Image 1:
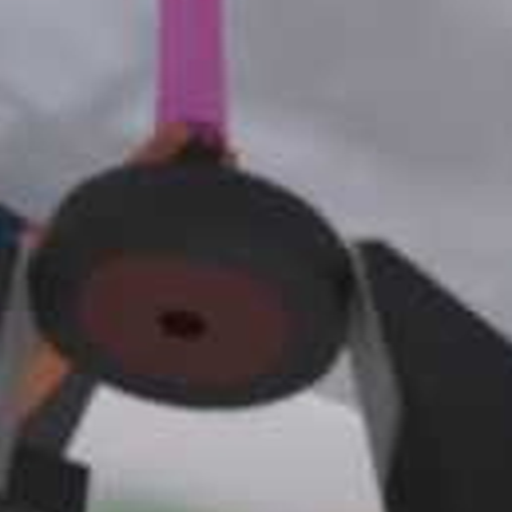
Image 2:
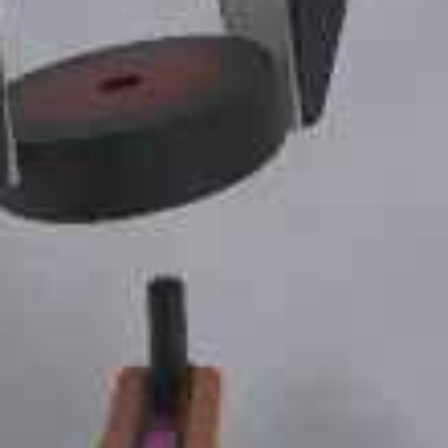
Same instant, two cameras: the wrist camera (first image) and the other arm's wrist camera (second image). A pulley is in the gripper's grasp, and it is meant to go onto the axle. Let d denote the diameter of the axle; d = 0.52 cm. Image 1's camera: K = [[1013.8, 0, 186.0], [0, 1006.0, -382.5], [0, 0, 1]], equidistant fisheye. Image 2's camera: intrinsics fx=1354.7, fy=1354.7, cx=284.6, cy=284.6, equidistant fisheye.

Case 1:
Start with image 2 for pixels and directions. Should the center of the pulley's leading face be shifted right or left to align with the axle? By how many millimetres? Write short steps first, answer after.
Leading end at [137, 162], axle at [165, 278]
Gap along the axis ≈ 14.1 mm
Pushed straight on, it lands at [141, 261]
Its miss has a component of 23.4 px left
Scale that way ≈ 7.46 px/mm
Offset = 23.4 / 7.46 = 3.1 mm
=> Right, 3.1 mm
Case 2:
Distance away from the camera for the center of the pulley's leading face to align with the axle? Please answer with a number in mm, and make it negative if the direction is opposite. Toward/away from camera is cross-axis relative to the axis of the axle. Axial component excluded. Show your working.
Image 2: leading end at [137, 162], axle at [165, 278]
Image 1: leading end at [197, 264], axle at [192, 227]
Let g be the gap along the axis, d the offset away from image 2's camera, and s the offset to the right in image 2
s ≈ -3.1 mm
In image 2 it looks 15.5 mm out along the axis: 0.93 g + 0.35 d = 15.5
In image 1 it looks 5.2 mm out along the axis: 0.72 g - 0.6 d + 0.34 s = 5.2
Solving: g = 14.2 mm, d = 6.6 mm
=> -6.6
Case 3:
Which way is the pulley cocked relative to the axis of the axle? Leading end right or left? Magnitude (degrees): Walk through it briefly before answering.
Leading end at [137, 162]
10 mm back along its center line: [122, 91]
If it were straight, that would be at [135, 88]
The difference has a component of 12.7 px left
At about 7.66 px/mm, that's 12.7 / 7.66 = 1.7 mm
Its rear end leans asin(1.7 / 10) = 10° that way, so its leading end points right
=> Right, 10 degrees
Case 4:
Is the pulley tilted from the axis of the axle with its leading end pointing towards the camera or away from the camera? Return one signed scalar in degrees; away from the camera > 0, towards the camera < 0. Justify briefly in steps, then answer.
If it were straight, the pulley would be seen about 74° from end-on
It's seen about 71° from end-on
Its rear end leans 74 - 71 = 3° towards the camera, so its leading end points away from the camera
=> 3
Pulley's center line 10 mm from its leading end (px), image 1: [183, 318]
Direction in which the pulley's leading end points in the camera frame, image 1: [0.17, -0.18, 0.97]
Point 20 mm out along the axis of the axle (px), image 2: [161, 130]
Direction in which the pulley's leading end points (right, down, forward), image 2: [0.16, 0.89, 0.43]
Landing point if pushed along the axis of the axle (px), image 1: [196, 194]
